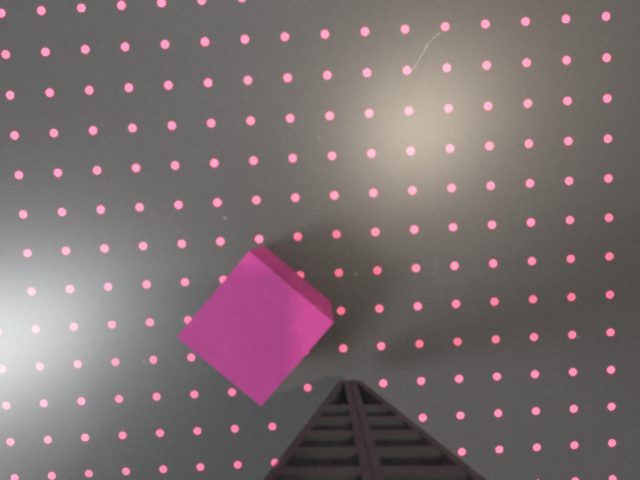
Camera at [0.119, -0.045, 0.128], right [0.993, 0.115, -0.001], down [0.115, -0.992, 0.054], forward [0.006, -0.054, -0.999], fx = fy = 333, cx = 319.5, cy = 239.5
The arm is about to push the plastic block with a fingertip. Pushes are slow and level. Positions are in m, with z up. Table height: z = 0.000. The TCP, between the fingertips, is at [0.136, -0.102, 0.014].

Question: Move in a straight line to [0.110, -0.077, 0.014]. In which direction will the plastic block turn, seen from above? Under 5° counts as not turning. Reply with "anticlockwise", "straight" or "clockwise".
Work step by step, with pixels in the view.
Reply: The push goes from [349, 390] to [284, 310].
In the view, it goes mostly up.
The center of mass is at [262, 317].
The push's line passes right of the center of mass.
Pushing up, right of the center of mass, turns it counterclockwise.
Answer: anticlockwise

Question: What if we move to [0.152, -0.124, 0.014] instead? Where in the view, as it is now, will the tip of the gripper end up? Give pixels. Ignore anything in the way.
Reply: [387, 453]
